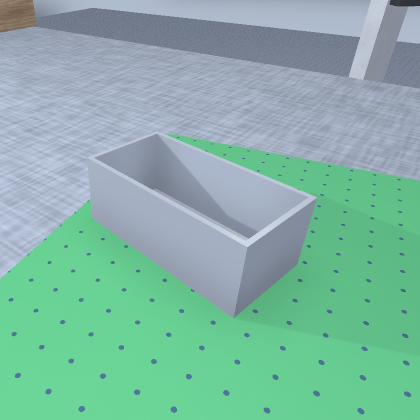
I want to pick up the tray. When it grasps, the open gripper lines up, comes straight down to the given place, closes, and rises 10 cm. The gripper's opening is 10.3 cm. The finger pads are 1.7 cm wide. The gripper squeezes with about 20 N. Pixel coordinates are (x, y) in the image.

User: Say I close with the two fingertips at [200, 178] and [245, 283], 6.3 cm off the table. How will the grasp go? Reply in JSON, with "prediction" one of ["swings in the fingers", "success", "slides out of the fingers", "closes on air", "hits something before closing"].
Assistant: {"prediction": "closes on air"}
